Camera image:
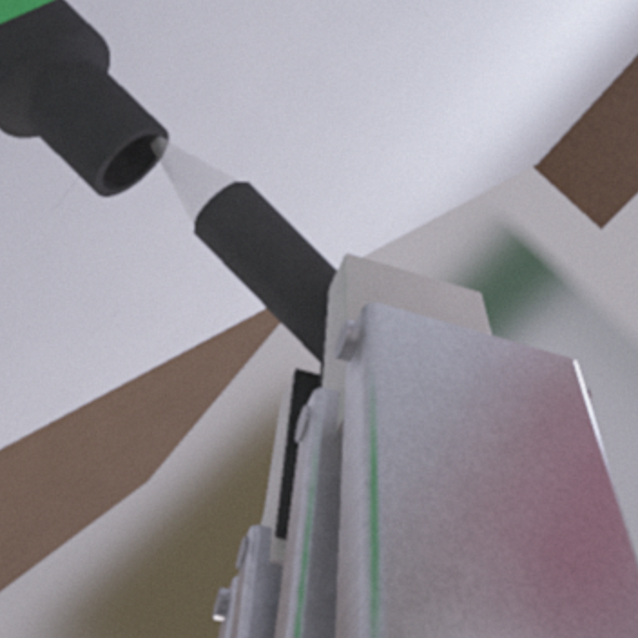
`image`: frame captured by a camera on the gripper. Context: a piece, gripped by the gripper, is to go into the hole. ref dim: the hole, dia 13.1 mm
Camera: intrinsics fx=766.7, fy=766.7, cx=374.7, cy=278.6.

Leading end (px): [156, 141]
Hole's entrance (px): [132, 162]
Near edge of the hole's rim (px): [120, 151]
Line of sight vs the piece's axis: 67°
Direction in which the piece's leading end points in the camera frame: [-0.70, -0.70, 0.09]
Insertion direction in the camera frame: [-0.72, -0.69, 0.10]
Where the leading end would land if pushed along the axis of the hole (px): [151, 136]
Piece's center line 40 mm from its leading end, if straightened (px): [320, 301]
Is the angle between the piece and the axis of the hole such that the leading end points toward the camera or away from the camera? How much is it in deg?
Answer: Toward, 1°
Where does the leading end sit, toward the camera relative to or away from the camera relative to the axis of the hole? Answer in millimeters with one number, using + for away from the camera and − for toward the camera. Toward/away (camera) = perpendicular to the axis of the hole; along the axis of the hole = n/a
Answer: -2.4
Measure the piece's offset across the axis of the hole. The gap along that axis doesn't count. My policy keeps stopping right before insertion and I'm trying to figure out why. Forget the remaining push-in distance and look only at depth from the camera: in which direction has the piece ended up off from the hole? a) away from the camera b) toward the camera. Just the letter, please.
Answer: b
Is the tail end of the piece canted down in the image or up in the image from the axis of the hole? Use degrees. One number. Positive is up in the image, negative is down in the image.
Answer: -1
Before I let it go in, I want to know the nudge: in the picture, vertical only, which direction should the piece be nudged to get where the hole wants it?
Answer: Down
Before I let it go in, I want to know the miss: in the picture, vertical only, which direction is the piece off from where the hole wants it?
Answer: Up
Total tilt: 2°
